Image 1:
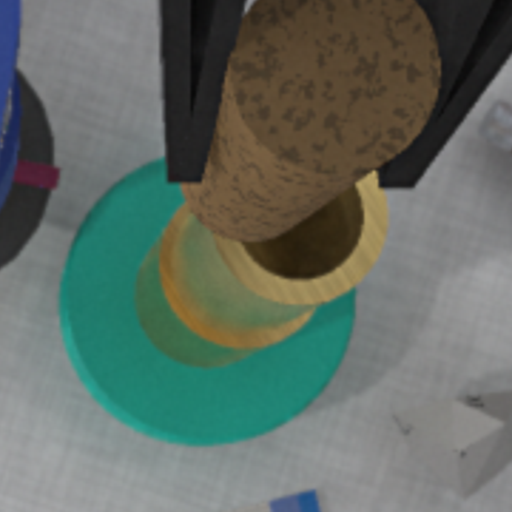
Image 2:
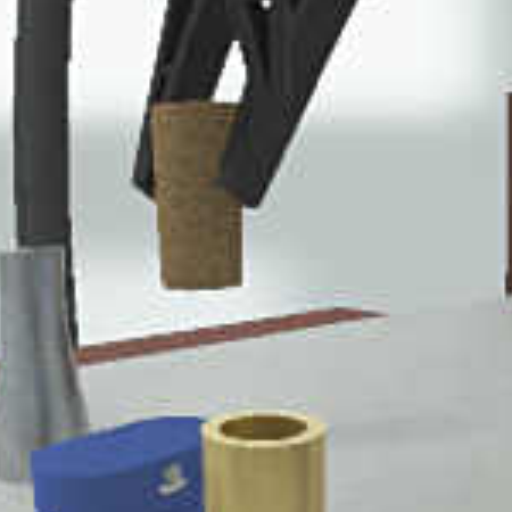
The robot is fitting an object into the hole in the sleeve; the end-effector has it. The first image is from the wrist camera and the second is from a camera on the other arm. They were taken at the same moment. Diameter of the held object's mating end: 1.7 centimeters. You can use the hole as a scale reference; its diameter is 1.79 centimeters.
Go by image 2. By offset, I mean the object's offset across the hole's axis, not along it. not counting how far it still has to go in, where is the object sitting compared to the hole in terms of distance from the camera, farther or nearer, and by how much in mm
farther, 6 mm
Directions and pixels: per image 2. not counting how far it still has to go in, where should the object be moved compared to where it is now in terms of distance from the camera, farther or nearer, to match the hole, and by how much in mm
nearer, 6 mm
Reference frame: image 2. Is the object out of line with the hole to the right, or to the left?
left
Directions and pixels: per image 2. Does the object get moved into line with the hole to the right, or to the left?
right
